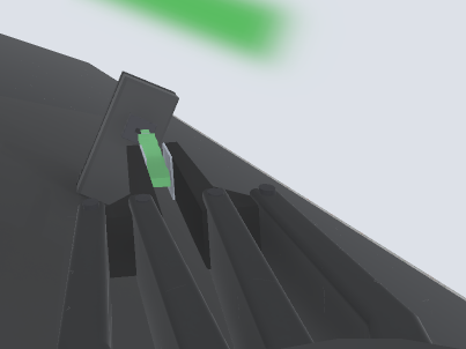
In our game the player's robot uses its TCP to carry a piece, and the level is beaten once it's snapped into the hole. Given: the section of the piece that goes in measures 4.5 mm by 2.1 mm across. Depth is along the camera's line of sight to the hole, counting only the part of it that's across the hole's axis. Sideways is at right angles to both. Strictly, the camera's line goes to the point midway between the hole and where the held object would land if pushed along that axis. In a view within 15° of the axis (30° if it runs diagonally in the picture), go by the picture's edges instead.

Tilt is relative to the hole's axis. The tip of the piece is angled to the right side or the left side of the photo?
It is angled to the right side.
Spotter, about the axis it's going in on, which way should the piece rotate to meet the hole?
Clockwise
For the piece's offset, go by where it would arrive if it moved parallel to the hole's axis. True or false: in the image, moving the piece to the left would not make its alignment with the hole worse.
True
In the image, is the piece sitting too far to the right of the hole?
Yes
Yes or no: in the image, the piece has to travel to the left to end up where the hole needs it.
Yes
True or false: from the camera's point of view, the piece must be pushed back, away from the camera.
True
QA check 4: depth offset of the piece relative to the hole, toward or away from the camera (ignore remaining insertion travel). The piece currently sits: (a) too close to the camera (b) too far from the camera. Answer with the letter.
a
